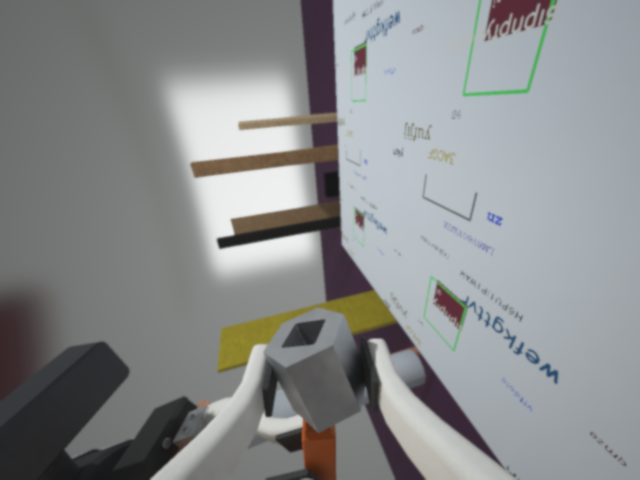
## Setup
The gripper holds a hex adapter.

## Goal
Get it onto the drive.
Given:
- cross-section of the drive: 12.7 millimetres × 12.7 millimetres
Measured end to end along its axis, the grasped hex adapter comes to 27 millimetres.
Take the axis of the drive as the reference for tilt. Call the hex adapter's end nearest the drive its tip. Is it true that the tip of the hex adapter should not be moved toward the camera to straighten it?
Yes
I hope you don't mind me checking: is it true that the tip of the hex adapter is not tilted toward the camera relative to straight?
No
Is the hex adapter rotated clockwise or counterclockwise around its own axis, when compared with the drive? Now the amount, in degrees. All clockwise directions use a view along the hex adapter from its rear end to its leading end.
Clockwise, 19.2 degrees
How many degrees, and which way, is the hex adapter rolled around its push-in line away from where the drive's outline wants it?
19.2° clockwise.
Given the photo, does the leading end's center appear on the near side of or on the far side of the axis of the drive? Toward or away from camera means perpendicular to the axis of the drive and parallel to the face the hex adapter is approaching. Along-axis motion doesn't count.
Far side
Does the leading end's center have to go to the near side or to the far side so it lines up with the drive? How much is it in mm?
Near side, 0.6 mm
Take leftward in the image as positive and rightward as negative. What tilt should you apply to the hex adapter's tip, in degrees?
19.3°
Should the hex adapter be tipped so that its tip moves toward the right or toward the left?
Its tip should move toward the left.
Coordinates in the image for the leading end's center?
(331, 392)
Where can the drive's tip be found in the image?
(318, 419)
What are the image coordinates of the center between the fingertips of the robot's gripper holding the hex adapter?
(319, 351)
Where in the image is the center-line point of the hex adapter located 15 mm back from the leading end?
(316, 360)
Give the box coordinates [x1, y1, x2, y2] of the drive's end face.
[304, 405, 332, 433]
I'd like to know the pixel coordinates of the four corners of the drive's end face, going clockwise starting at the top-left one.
(305, 406), (331, 405), (332, 432), (304, 433)
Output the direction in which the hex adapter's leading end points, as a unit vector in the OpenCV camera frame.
[0.35, 0.90, 0.26]
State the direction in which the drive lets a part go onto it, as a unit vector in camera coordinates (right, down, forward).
[0.02, 0.93, 0.36]
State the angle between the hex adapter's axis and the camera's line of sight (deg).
47.1 degrees
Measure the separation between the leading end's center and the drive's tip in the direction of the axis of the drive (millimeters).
13.4 mm
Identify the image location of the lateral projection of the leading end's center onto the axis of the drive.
(317, 394)
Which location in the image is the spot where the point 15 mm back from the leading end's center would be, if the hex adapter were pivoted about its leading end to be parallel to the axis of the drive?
(331, 361)
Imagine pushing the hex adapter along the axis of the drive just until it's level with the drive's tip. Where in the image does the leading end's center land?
(331, 416)
